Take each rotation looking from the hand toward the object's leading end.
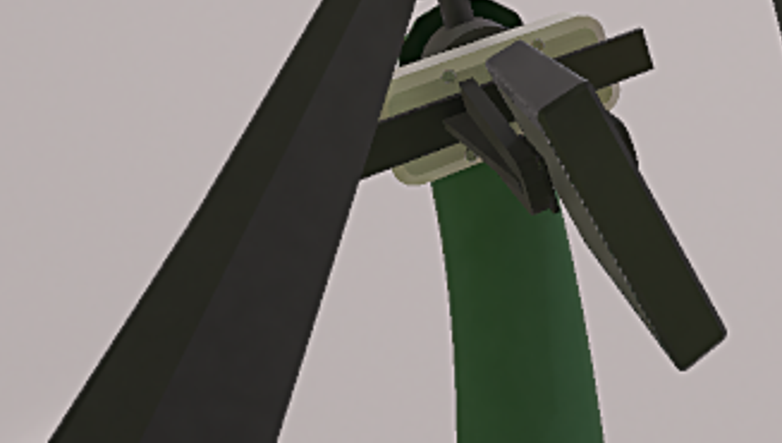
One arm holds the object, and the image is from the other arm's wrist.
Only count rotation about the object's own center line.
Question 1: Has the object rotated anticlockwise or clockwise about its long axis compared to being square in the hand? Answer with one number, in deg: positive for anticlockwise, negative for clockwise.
-13
